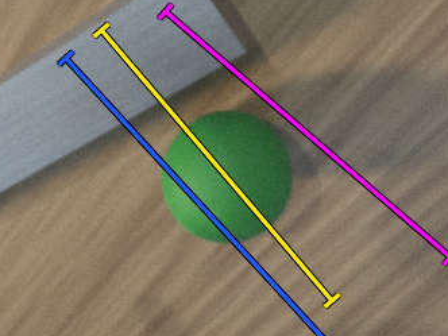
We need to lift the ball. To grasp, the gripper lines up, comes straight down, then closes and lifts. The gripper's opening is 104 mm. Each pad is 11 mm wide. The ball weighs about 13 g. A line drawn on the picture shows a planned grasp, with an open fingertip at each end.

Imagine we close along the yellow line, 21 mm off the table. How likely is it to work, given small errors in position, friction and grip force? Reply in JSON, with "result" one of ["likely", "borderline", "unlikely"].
{"result": "likely"}
